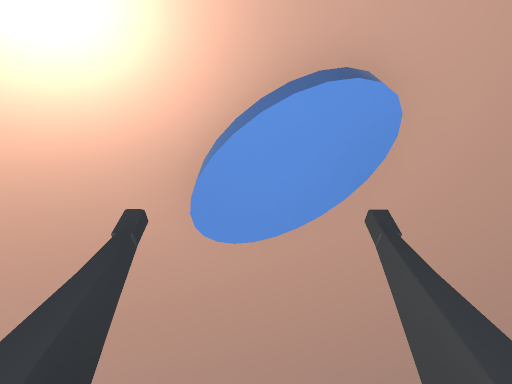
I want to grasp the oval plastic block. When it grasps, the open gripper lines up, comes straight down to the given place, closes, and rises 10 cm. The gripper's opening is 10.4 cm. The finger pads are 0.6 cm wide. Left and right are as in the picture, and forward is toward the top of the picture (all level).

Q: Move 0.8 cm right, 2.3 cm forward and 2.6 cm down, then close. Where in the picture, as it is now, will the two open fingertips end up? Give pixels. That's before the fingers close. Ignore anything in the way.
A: [168, 146] and [377, 146]

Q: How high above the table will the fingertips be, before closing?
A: 0.8 cm

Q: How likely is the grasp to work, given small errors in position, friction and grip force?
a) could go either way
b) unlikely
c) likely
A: a

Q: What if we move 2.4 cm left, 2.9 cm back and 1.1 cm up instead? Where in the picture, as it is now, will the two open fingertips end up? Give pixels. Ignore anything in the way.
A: [107, 273] and [311, 273]

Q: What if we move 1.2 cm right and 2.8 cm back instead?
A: [181, 253] and [374, 253]

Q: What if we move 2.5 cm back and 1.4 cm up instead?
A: [150, 273] and [362, 273]

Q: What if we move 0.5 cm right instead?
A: [158, 215] and [377, 215]
